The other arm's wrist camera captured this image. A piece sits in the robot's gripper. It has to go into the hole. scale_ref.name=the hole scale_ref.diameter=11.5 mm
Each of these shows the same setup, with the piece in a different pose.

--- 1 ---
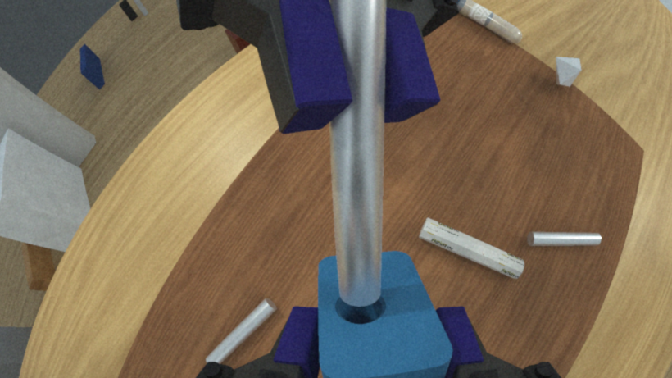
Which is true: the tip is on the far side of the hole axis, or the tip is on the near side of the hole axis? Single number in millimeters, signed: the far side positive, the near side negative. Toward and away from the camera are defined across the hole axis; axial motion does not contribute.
0.0
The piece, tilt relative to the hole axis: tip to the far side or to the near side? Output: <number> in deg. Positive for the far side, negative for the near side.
0
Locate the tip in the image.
(360,292)
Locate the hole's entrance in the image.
(360,305)
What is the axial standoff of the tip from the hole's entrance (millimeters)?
4.7

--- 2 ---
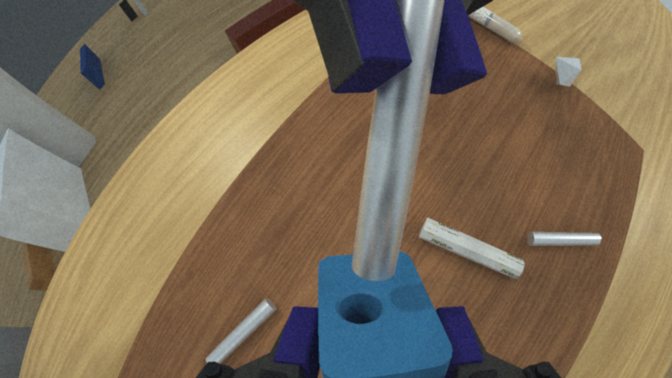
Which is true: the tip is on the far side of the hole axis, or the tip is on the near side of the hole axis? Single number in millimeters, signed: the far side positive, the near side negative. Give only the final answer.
0.7
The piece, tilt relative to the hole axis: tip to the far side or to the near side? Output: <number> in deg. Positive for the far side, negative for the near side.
-2
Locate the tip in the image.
(373,267)
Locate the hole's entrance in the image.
(360,305)
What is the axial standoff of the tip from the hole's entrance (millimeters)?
11.8

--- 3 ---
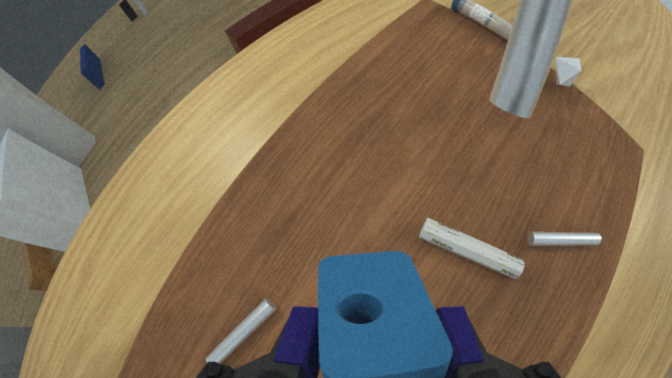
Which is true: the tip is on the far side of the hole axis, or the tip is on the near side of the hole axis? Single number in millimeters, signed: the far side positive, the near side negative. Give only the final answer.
14.0
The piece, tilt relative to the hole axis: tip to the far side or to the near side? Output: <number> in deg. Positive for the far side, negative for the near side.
15
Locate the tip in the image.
(510,107)
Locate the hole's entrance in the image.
(360,305)
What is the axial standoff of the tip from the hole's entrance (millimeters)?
50.1

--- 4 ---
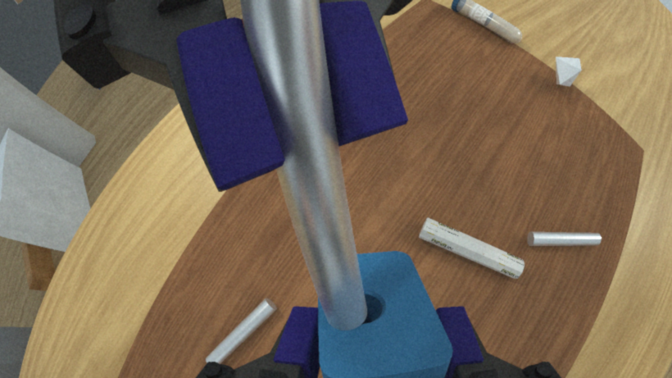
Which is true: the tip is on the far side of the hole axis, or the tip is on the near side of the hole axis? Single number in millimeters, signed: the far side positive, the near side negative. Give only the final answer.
-3.6
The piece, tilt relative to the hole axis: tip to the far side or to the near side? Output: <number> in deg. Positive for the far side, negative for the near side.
10
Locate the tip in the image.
(346,312)
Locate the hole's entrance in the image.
(360,305)
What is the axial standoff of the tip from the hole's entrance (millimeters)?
1.2

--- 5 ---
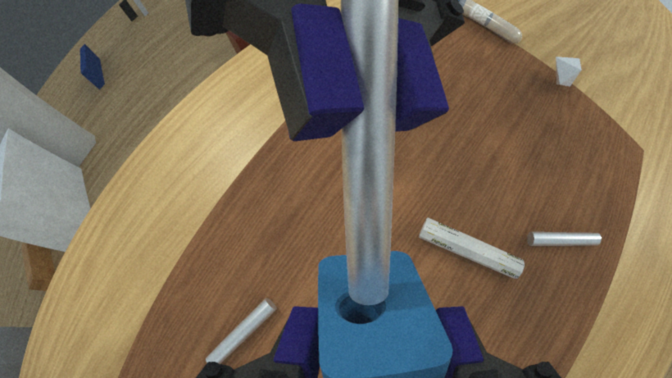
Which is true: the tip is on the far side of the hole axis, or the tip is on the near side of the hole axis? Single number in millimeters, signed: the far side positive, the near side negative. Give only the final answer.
2.1
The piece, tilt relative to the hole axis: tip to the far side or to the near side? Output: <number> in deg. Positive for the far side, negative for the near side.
2
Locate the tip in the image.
(368,291)
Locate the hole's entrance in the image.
(360,305)
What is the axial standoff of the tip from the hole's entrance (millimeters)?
3.2

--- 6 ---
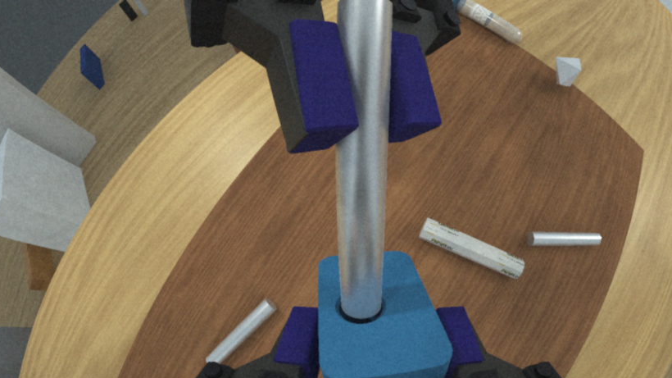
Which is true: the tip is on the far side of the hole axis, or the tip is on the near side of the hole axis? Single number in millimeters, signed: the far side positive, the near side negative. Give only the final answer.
0.0
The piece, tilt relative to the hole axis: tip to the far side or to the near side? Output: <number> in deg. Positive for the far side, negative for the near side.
-2
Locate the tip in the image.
(361,304)
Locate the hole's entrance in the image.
(360,305)
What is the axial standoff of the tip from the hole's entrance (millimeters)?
0.3

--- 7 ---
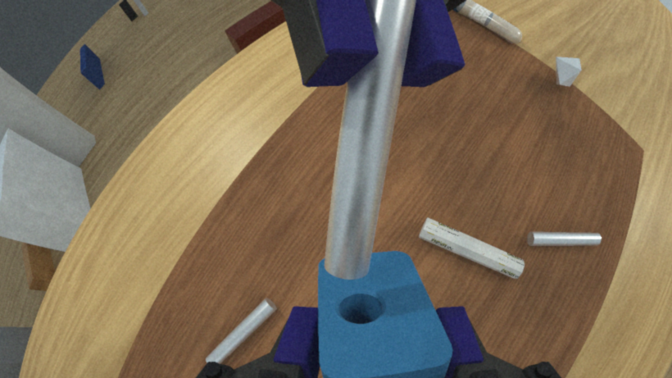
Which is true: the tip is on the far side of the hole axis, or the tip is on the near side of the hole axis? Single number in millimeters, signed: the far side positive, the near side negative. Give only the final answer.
-0.8
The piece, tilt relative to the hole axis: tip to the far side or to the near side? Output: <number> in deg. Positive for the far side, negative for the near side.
-5
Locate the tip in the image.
(346,266)
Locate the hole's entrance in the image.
(360,305)
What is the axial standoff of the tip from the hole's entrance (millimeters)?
13.4

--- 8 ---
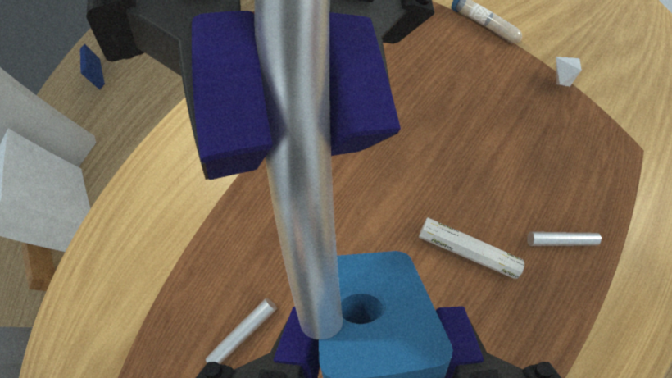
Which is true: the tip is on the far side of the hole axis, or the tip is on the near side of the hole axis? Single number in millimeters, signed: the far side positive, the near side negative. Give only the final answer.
-5.7
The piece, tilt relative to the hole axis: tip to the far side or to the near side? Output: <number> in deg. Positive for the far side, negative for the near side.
7
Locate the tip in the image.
(321,321)
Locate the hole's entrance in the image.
(360,305)
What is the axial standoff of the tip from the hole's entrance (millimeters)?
1.0
